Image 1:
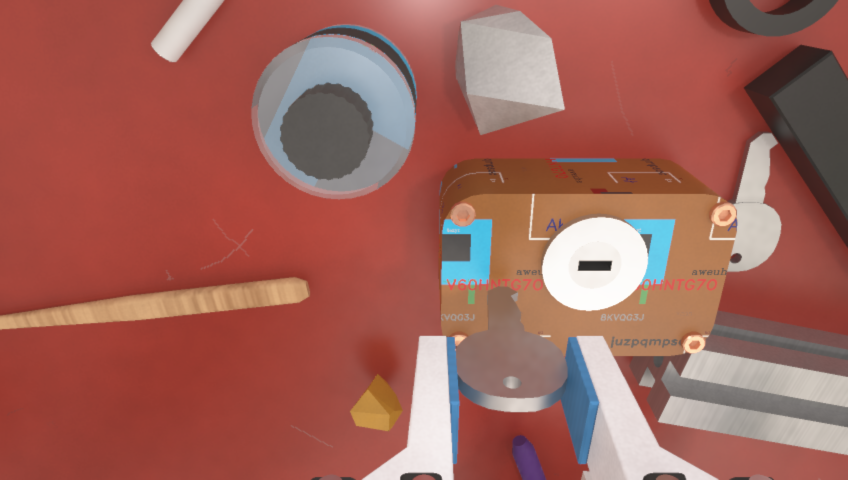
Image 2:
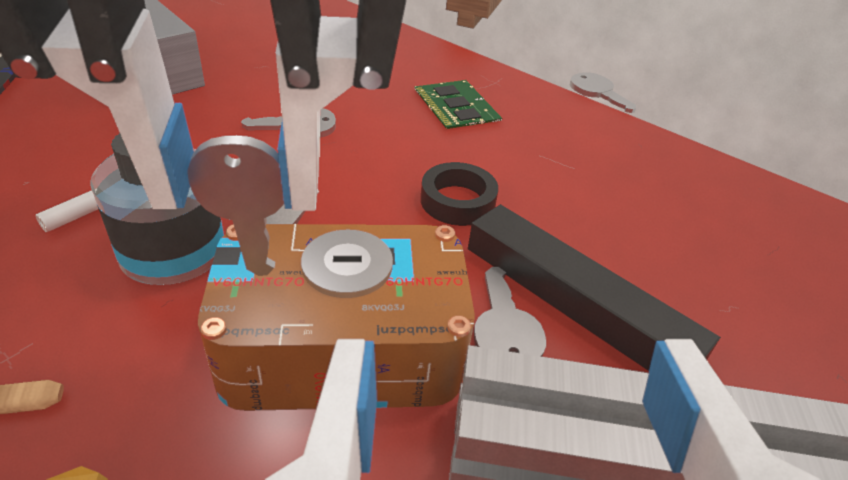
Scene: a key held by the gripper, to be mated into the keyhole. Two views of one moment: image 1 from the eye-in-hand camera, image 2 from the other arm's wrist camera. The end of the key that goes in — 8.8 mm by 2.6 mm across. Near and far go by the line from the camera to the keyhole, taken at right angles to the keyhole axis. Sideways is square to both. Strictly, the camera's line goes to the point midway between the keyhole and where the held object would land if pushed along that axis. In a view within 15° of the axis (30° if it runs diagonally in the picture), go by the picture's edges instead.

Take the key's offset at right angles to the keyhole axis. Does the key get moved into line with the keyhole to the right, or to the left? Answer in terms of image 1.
right

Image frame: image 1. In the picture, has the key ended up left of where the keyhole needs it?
Yes

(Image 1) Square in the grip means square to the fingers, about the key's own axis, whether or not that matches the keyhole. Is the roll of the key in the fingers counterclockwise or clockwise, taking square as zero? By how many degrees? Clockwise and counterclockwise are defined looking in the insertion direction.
0°

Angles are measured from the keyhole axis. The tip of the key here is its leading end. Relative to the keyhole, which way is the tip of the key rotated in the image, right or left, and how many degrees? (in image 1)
Right, 4 degrees
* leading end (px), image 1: [502, 290]
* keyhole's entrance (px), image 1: [594, 265]
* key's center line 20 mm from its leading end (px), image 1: [506, 330]
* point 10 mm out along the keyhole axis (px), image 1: [605, 283]
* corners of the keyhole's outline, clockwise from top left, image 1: [578, 260], [612, 260], [610, 270], [577, 270]
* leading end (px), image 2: [263, 272]
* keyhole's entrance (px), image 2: [347, 259]
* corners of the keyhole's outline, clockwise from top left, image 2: [332, 255], [362, 255], [362, 262], [332, 262]
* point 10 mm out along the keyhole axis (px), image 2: [347, 235]
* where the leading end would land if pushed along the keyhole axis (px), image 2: [263, 275]
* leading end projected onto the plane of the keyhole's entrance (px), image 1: [502, 288]

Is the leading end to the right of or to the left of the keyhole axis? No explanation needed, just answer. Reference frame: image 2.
left

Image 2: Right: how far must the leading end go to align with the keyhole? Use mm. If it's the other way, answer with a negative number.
26.2
